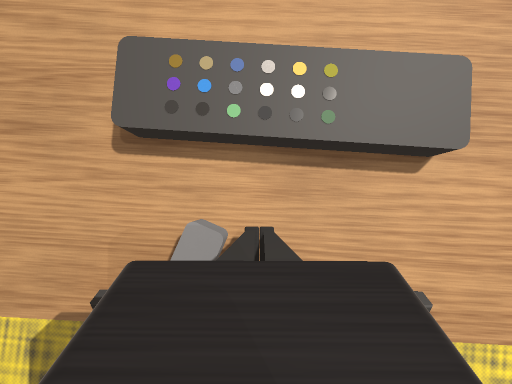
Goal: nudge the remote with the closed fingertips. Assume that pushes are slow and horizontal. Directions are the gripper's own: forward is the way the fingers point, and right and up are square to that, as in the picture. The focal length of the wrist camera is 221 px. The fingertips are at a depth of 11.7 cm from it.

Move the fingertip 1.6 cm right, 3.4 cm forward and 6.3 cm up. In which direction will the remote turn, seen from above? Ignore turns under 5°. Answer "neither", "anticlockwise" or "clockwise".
neither
